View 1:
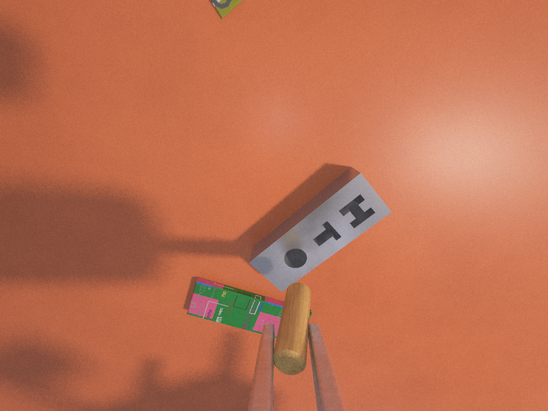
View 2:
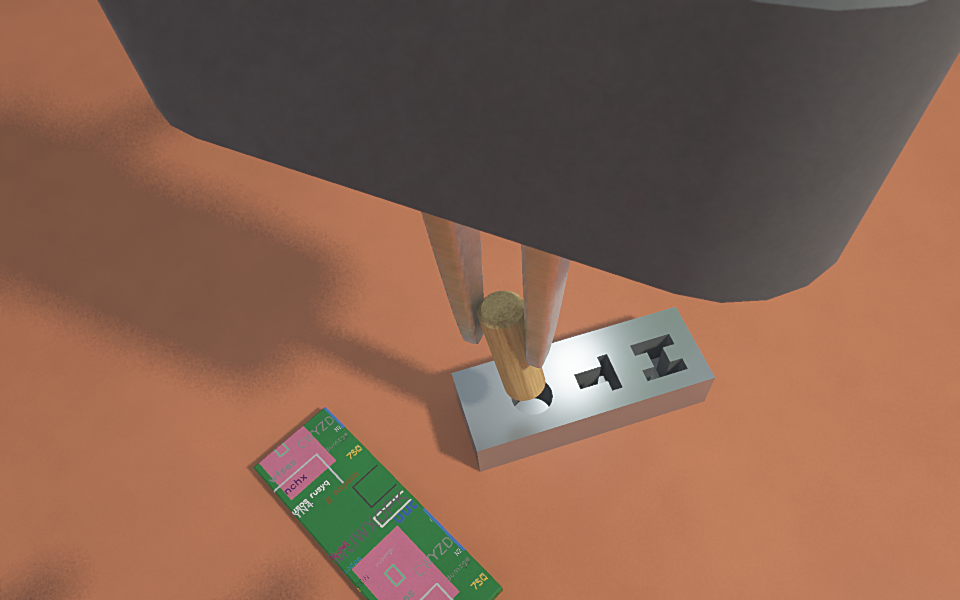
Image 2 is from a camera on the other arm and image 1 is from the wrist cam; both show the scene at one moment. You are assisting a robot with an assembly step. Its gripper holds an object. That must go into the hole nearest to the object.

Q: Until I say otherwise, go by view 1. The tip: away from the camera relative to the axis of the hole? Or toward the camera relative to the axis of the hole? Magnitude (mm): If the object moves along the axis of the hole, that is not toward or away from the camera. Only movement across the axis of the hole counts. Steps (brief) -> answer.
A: View 1: tip at (298, 290), hole at (295, 258)
View 2: tip at (525, 384), hole at (531, 395)
Let g be the gap along the axis, d the offset away from view 1's camera, and s the offset to the right in view 1
s ≈ -0.2 mm
In view 1 it looks 16.2 mm out along the axis: 0.55 g + 0.83 d = 16.2
In view 2 it looks 3.1 mm out along the axis: 0.45 g - 0.86 d - 0.24 s = 3.1
Solving: g = 19.5 mm, d = 6.6 mm
Answer: Away, 6.6 mm
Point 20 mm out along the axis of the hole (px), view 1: (298, 280)
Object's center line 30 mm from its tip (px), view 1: (291, 343)
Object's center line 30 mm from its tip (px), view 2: (506, 326)
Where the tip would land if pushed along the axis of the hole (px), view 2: (525, 413)
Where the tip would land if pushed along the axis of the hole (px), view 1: (296, 267)
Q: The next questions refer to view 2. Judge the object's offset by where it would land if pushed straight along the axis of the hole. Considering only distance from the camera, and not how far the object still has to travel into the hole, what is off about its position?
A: It is too close to the camera
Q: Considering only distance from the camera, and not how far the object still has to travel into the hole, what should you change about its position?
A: Move it farther from the camera
